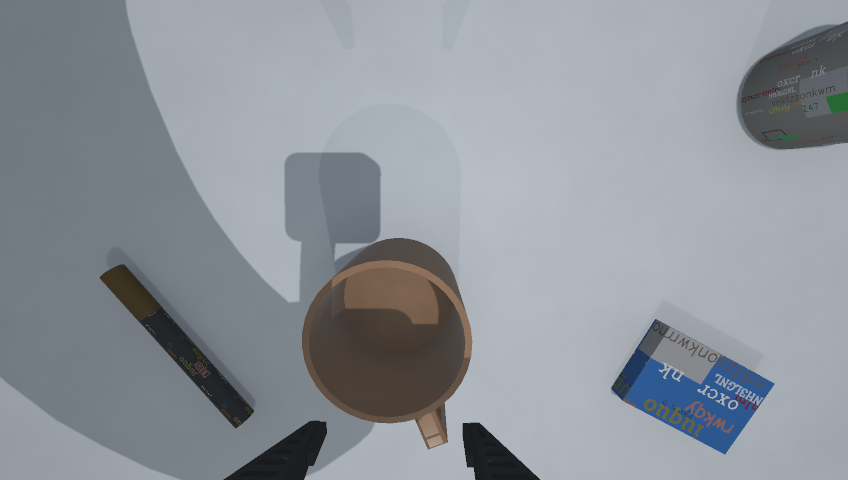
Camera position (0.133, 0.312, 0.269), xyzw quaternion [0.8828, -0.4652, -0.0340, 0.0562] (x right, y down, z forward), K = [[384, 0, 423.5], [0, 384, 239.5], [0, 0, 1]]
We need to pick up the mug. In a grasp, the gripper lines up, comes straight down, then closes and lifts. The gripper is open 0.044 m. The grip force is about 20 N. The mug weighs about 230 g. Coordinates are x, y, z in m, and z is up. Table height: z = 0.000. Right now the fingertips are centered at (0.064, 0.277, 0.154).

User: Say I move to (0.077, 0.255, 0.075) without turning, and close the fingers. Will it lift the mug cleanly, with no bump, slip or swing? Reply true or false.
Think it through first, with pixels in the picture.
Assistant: Open fingertips: (414, 340) and (498, 340)
Their height above the table: 0.075 m
Way in: clear.
The fingers overlap it by 0.011 m from their tips.
Width at the pads: 0.002 m
Once gripped, the pads press on it head-on.
Weight: about 230 g
Center of mass: (398, 320), 0.038 m horizontally from the middle of where it's gripped
The pads can hold that.
Answer: true
